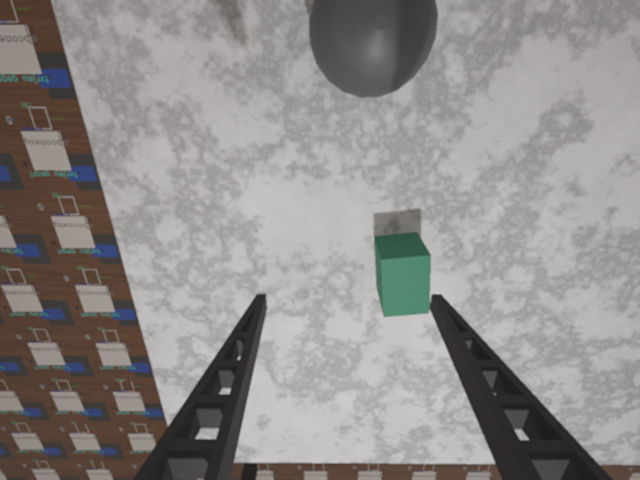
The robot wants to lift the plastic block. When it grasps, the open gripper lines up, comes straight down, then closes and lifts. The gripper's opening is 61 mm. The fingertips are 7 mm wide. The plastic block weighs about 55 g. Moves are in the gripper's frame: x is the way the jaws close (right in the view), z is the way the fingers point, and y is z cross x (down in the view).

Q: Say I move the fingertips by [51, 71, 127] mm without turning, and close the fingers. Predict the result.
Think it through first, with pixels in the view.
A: Open fingertips: [360, 279] and [438, 279]
Their height above the table: 10 mm
Way in: clear.
The fingers overlap it by 28 mm from their tips.
Width at the pads: 33 mm
Once gripped, the pads press on it about 5° from head-on.
Weight: about 55 g
Center of mass: [400, 273], 11 mm horizontally from the middle of where it's gripped
The pads can hold that.
Answer: It's held firmly, and lifts cleanly.
